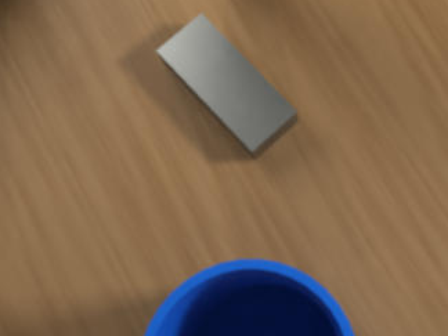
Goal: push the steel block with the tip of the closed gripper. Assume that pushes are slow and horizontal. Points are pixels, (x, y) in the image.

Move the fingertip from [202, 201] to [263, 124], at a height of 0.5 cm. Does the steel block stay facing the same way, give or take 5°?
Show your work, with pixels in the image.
In the image, it goes mostly up.
The center of mass is at [228, 86].
The push's line passes right of the center of mass.
Pushing up, right of the center of mass, turns it counterclockwise.
Answer: No
